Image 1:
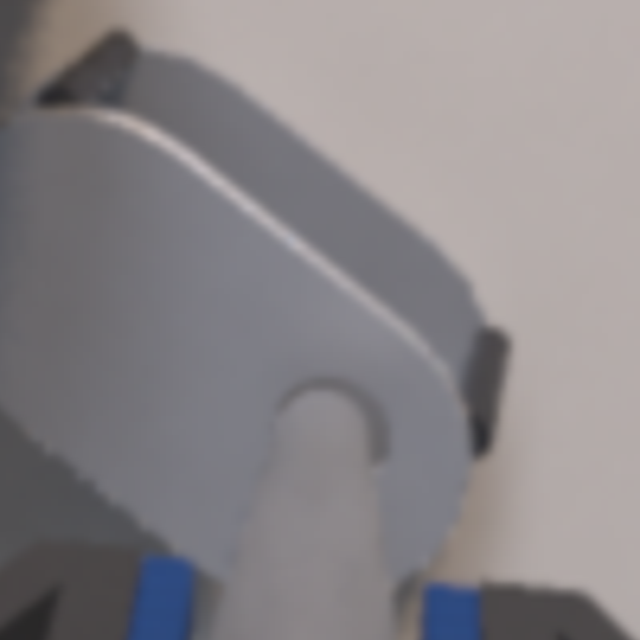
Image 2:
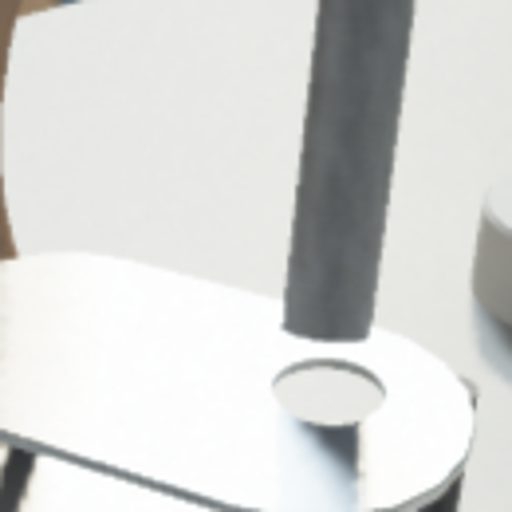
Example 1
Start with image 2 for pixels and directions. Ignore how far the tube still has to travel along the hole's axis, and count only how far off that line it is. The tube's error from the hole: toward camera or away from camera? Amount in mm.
Away from camera, 2 mm.
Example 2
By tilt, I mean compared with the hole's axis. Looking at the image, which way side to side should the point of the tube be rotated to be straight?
Right
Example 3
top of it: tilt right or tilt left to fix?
left
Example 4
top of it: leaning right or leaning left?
right
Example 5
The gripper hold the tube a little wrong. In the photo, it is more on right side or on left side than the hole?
Left side
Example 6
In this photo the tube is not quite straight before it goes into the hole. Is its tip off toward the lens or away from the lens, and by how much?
Toward the lens, 19°
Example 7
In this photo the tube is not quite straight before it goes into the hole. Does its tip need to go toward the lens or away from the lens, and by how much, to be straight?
Away from the lens, 19°
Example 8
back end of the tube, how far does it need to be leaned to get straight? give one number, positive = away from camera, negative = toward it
-19°
